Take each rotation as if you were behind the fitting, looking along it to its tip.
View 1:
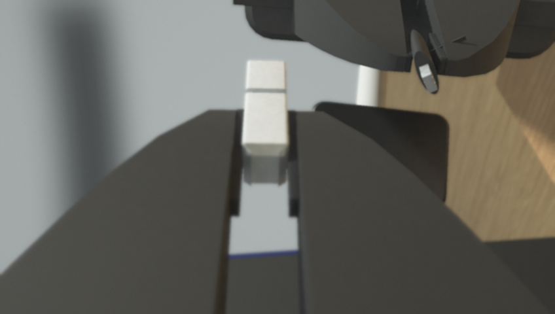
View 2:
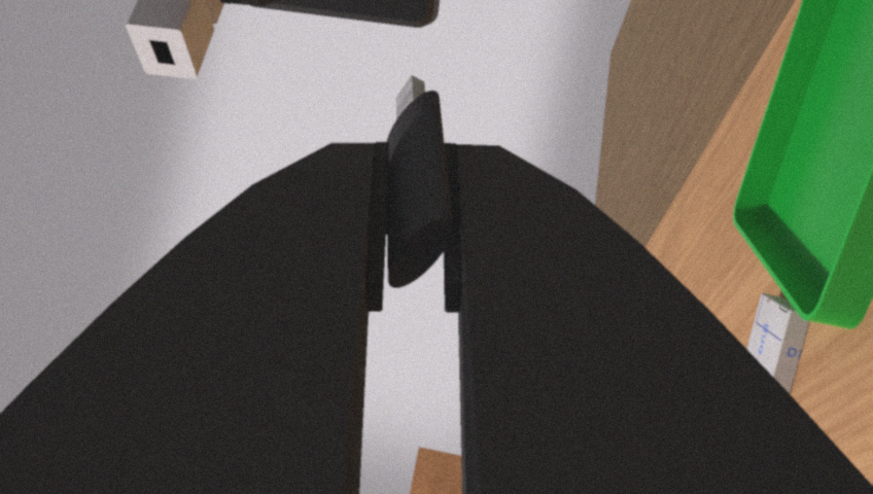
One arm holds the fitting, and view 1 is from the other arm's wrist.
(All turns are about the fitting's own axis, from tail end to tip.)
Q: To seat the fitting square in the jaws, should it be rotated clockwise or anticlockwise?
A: Anticlockwise
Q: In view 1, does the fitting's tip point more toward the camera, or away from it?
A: Toward
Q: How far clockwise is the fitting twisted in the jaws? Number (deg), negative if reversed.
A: 31
